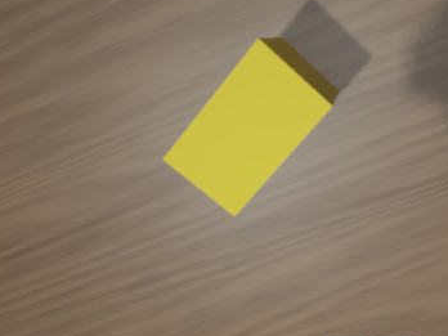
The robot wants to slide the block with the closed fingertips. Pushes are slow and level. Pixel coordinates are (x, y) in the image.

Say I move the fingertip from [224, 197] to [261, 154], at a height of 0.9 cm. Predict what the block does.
It slides, and turns counterclockwise by about 20° (seen from above).
